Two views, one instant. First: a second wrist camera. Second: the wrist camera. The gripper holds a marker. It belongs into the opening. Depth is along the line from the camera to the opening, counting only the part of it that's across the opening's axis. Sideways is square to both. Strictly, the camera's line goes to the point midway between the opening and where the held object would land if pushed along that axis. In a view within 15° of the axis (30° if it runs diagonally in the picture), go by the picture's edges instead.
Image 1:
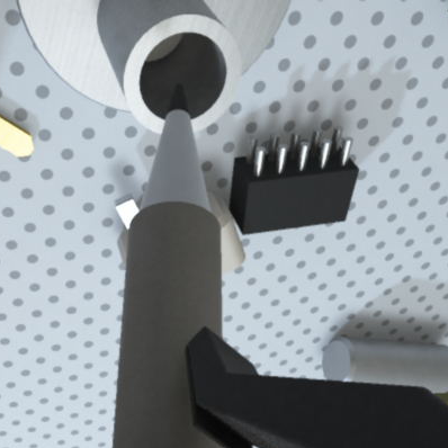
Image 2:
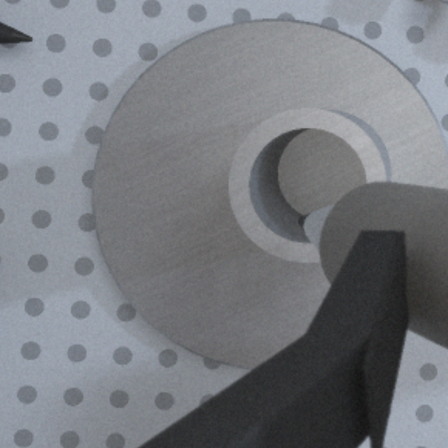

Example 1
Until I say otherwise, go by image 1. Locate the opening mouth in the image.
(183, 79)

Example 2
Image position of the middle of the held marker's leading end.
(179, 87)

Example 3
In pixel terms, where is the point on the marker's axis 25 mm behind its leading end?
(176, 170)

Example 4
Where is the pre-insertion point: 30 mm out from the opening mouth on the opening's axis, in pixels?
(218, 138)

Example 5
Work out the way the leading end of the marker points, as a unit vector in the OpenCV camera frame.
[0.04, -0.88, 0.47]

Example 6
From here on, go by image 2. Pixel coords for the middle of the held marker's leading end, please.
(303, 221)

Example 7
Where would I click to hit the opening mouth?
(308, 185)

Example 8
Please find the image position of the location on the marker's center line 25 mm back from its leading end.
(346, 234)

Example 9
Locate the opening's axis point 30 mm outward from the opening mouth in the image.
(288, 199)

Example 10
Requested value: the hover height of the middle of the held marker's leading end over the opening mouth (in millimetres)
11.9 mm

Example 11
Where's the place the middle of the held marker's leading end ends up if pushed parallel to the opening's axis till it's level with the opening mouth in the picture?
(310, 214)

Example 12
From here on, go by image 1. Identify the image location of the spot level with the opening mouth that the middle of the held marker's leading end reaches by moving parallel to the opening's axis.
(166, 65)

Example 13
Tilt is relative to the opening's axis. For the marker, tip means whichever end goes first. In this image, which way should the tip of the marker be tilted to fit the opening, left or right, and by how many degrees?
Left, 21 degrees

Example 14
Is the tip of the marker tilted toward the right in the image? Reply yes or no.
yes

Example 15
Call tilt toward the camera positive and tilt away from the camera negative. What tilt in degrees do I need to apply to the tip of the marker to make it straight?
-7°

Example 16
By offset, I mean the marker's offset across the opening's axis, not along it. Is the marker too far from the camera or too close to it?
Too close to the camera, by 5.3 mm.

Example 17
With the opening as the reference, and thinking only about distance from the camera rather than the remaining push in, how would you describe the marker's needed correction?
Further from the camera

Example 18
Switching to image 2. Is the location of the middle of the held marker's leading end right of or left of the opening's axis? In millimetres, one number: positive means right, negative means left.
0.3
